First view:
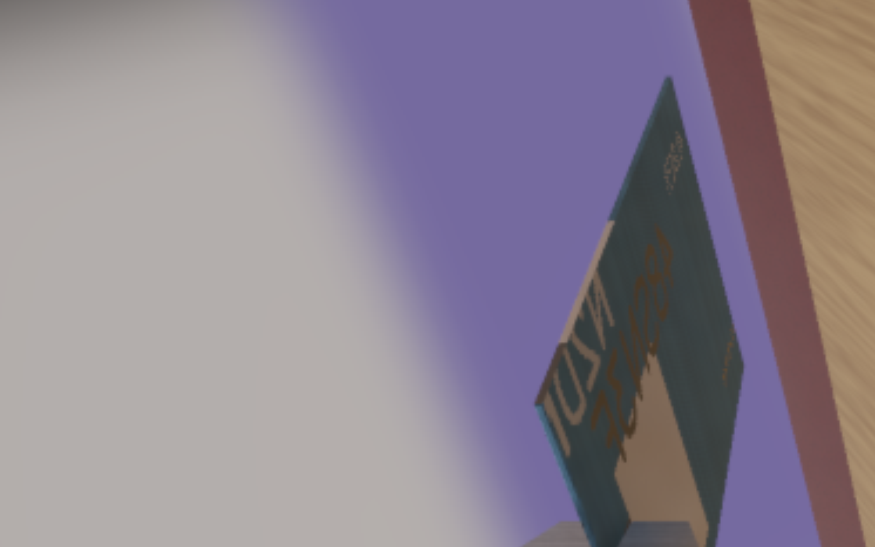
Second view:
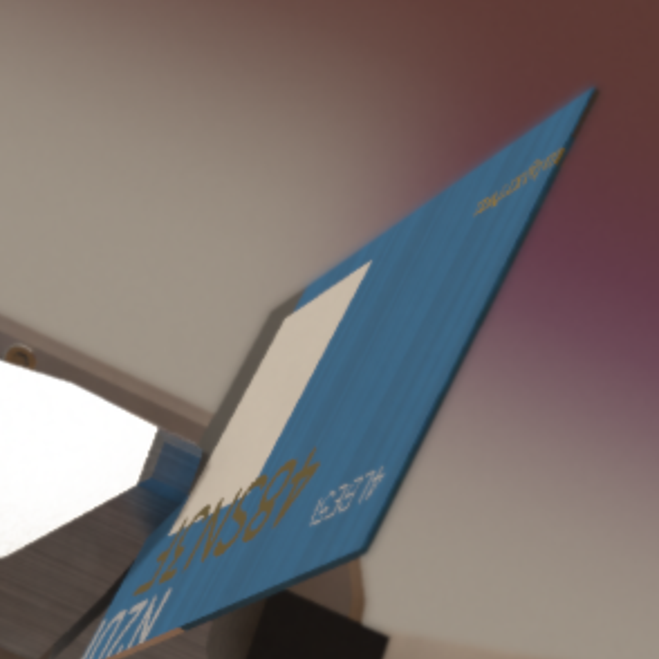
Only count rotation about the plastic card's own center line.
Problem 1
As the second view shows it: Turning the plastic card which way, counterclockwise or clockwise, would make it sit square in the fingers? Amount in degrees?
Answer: Counterclockwise, 8.1°
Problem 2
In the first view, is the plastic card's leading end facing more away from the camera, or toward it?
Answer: Away
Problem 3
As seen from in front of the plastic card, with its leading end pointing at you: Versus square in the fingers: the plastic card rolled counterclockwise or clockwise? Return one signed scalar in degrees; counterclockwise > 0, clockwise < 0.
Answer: -8.1
